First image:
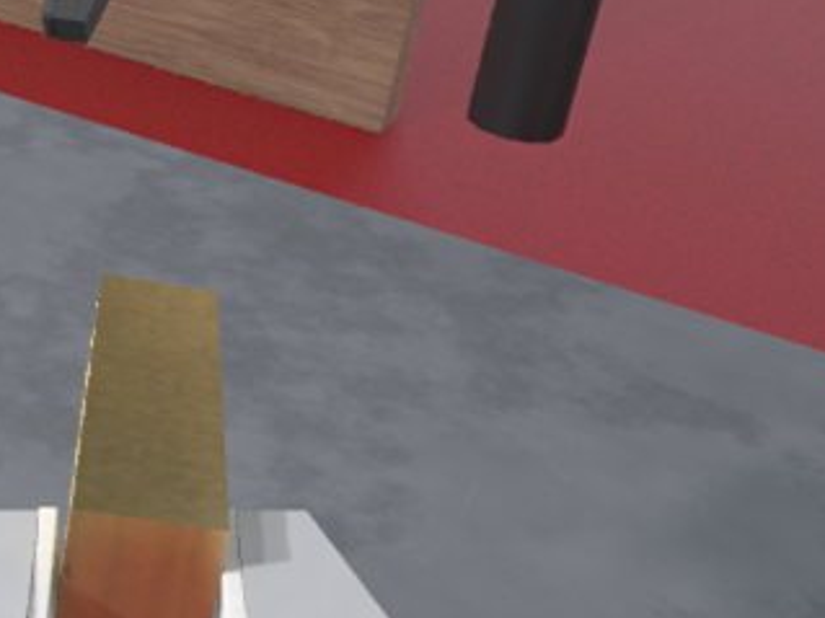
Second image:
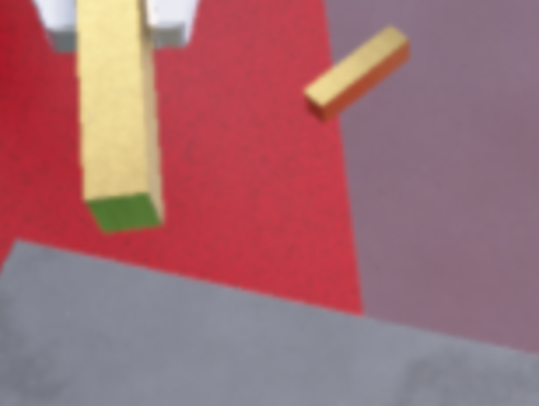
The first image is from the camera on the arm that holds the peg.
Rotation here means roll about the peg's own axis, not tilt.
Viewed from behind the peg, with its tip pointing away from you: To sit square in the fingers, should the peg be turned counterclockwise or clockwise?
counterclockwise
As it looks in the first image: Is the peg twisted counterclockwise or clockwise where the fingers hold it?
clockwise
